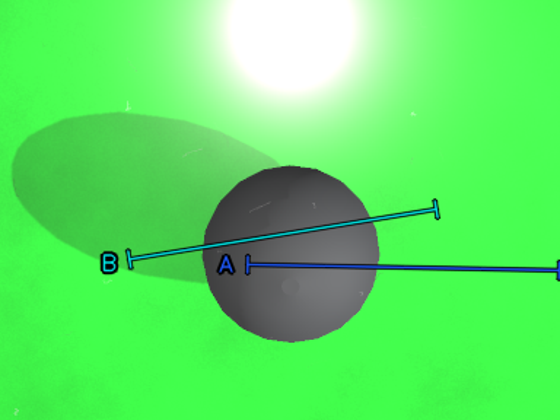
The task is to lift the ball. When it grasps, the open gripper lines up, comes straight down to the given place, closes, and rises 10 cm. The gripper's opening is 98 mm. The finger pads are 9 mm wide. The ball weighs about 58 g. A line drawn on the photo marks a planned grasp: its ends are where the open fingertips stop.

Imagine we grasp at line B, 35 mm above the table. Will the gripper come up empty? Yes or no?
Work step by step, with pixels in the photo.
Open fingertips: (129, 259) and (436, 209)
Way in: clear.
The fingers overlap it by 21 mm from their tips.
Width at the pads: 54 mm
Once gripped, the pads press on it about 20° from head-on.
Weight: about 58 g
Center of mass: (290, 254), 9 mm horizontally from the middle of where it's gripped
The pads can hold that.
Answer: No
